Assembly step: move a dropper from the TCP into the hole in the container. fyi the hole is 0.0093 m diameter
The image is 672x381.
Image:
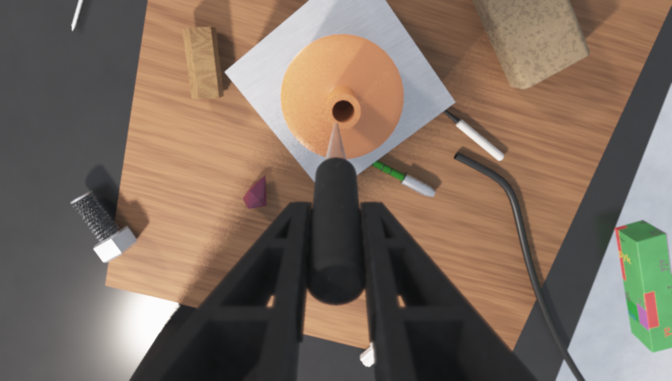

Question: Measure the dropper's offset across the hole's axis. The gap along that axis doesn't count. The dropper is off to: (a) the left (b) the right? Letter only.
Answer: a

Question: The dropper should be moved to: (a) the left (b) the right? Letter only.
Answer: b

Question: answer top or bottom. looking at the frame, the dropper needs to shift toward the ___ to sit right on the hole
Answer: top

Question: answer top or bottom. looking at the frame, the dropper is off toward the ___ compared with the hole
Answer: bottom

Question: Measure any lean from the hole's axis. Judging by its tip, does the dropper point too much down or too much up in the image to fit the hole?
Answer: up
